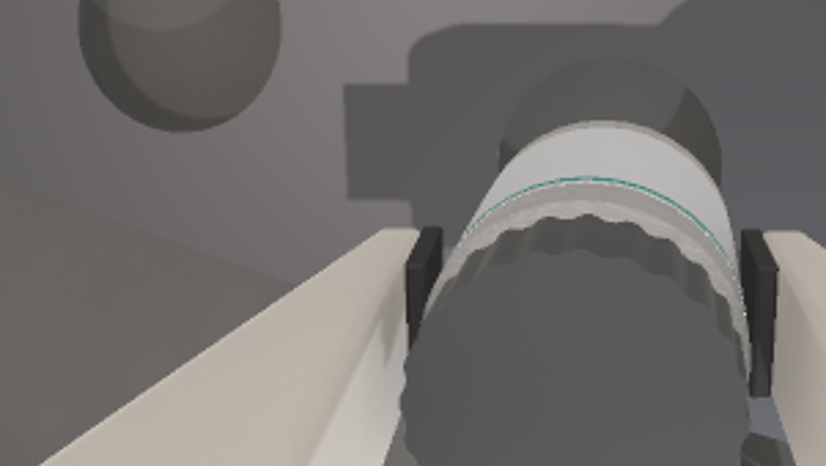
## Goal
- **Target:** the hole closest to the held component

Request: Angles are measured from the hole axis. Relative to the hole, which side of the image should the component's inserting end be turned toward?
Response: Left
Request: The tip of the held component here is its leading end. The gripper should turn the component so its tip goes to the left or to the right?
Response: So the tip goes to the left.
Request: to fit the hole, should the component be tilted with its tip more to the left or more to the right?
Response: left
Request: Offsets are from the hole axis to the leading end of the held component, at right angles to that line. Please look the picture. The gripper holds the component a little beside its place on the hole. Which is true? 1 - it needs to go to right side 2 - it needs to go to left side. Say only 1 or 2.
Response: 1
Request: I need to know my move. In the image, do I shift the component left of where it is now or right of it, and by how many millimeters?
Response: Right of it, 1 mm
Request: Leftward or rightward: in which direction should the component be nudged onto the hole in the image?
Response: Rightward
